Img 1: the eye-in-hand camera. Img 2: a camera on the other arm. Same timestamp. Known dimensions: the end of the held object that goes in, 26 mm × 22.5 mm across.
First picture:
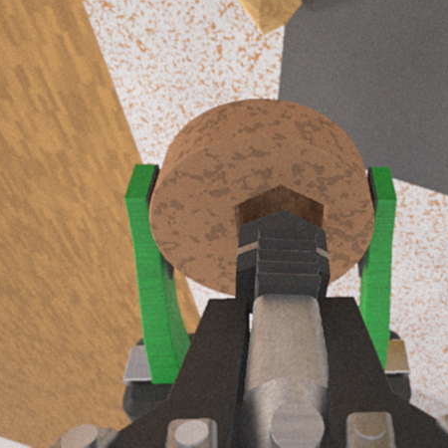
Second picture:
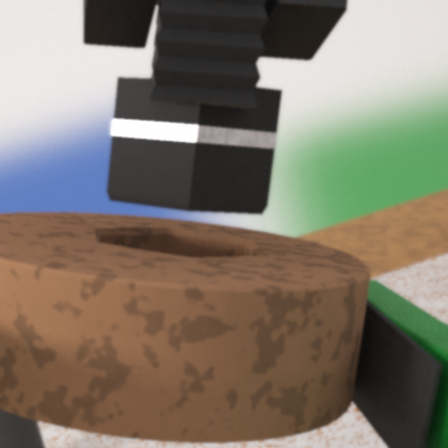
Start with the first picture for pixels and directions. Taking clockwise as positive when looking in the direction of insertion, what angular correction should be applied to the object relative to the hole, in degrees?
-5°
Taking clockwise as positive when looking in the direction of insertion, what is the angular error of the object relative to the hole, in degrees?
5°
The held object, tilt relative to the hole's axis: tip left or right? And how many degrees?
1 degree left
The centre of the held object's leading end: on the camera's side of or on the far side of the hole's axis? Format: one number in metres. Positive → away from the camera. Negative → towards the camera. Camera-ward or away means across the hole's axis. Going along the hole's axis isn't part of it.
0.002
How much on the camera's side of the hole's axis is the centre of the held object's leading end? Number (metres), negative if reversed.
-0.002
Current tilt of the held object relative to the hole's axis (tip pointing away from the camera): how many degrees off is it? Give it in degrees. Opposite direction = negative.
1
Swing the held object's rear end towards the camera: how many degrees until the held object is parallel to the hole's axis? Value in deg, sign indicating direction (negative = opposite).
-1
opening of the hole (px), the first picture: (281, 225)
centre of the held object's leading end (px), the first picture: (281, 243)
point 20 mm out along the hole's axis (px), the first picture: (281, 279)
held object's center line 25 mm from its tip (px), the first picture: (282, 317)
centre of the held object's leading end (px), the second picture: (183, 204)
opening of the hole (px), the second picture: (178, 240)
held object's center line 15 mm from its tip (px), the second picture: (194, 101)
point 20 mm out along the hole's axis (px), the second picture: (192, 107)
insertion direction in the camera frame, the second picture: [-0.07, 0.98, 0.19]
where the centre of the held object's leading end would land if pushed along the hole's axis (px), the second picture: (179, 242)
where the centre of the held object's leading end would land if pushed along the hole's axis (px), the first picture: (281, 229)
